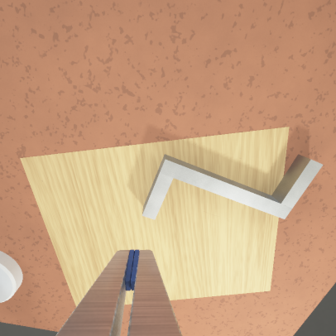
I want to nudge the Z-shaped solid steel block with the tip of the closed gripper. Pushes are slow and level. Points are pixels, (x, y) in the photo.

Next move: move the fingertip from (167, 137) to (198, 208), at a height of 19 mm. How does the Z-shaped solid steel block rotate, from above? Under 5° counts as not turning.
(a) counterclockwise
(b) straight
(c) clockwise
a
